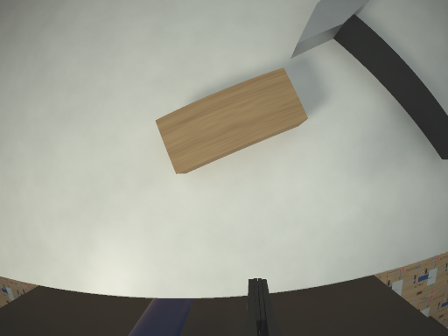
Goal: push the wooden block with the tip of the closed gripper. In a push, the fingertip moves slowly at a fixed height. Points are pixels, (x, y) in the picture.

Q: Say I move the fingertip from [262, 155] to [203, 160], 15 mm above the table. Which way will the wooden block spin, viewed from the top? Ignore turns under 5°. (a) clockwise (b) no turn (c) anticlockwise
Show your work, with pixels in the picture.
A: In the picture, it goes mostly left.
The center of mass is at [231, 121].
The push's line passes below the center of mass.
Pushing left, below the center of mass, turns it clockwise.
Answer: a
